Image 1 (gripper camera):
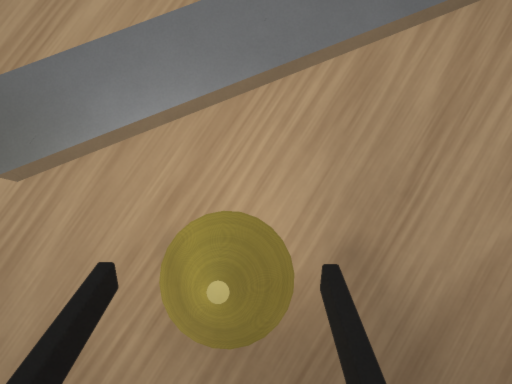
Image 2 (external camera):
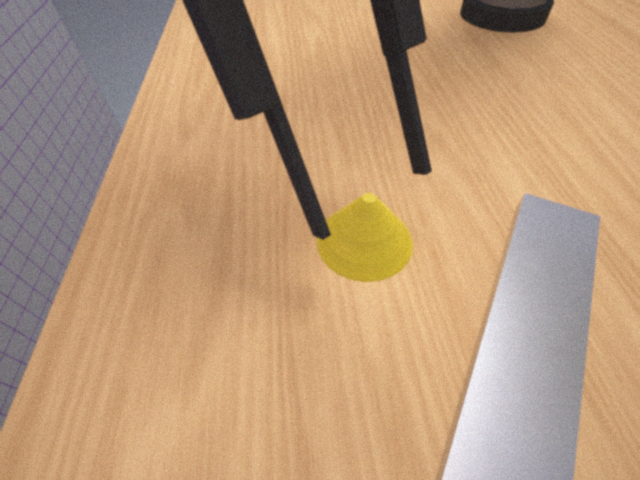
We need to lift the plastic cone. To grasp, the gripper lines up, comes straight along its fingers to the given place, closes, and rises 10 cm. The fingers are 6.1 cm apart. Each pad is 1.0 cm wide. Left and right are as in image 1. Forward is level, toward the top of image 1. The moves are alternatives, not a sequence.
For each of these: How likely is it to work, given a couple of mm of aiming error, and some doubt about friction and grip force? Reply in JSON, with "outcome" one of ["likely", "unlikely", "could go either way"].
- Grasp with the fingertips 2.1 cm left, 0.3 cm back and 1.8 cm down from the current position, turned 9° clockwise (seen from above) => {"outcome": "unlikely"}
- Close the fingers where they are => {"outcome": "could go either way"}
